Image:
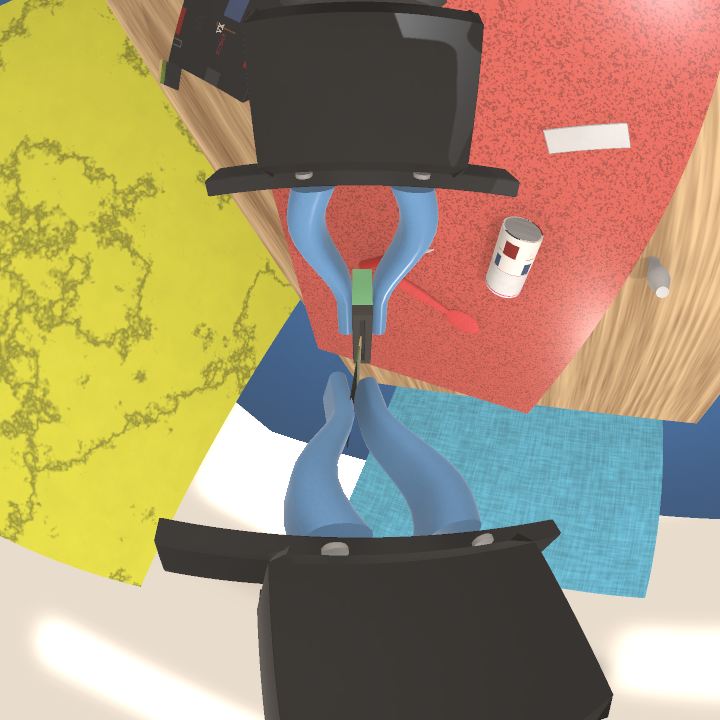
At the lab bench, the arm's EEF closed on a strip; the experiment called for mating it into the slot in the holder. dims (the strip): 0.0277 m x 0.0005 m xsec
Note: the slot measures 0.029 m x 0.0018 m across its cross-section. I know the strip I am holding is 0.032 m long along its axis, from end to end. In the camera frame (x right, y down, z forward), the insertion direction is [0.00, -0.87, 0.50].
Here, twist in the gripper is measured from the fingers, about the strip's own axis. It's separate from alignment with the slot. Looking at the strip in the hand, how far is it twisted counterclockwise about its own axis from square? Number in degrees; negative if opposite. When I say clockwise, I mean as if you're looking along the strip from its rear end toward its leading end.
19.4
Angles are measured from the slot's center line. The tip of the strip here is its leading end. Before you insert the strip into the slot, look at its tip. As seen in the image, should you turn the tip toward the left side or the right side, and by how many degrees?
The left side, 8.3 degrees
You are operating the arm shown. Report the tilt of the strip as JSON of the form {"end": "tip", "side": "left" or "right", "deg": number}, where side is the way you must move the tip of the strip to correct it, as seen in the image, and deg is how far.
{"end": "tip", "side": "left", "deg": 8.3}
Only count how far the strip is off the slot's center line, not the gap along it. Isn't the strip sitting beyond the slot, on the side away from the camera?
No
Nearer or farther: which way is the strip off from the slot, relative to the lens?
Nearer
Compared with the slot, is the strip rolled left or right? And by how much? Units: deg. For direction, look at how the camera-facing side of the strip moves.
Right, 1.1 degrees
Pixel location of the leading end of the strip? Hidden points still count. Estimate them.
(360, 356)
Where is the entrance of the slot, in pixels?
(362, 342)
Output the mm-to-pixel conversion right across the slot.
2.5
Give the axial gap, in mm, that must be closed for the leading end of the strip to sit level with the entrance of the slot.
8.6 mm
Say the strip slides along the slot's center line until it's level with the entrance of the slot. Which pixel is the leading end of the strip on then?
(360, 337)
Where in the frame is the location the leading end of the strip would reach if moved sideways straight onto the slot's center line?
(362, 361)
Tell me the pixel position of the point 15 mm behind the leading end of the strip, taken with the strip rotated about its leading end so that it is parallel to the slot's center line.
(360, 393)
